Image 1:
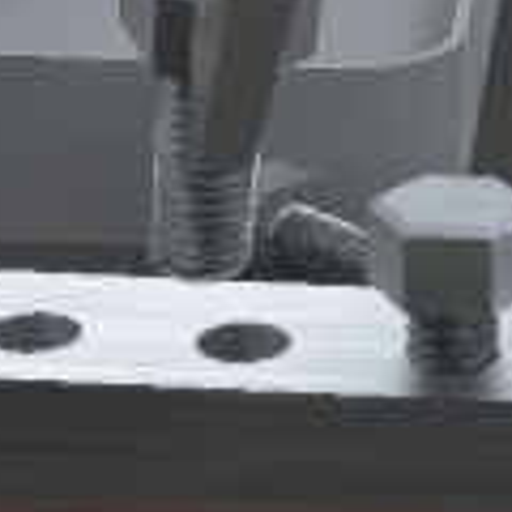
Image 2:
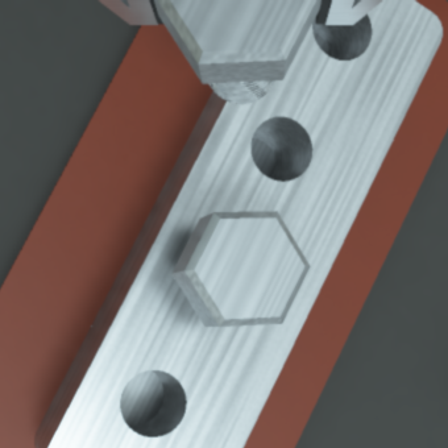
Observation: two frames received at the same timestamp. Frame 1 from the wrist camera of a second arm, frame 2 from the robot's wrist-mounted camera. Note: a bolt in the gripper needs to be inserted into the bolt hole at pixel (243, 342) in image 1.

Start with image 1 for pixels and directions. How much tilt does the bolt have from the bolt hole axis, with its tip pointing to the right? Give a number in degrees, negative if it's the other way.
-5

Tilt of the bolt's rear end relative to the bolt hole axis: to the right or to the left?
right

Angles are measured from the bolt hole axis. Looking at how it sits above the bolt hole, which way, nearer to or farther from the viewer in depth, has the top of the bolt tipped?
Toward the viewer

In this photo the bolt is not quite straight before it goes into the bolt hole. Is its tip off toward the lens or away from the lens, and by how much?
Away from the lens, 15°

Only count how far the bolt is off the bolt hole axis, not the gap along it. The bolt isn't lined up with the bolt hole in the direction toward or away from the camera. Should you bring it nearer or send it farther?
Farther
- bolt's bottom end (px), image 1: [198, 254]
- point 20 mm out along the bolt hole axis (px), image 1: [241, 195]
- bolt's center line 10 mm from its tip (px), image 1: [204, 186]
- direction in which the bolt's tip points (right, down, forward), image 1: [-0.18, 0.81, 0.56]
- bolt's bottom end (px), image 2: [241, 69]
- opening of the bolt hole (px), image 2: [281, 149]
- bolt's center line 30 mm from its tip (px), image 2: [239, 13]
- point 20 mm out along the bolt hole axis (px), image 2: [319, 129]
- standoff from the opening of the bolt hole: 18.6 mm
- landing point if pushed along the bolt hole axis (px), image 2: [214, 94]
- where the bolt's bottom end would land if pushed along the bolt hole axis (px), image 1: [201, 397]
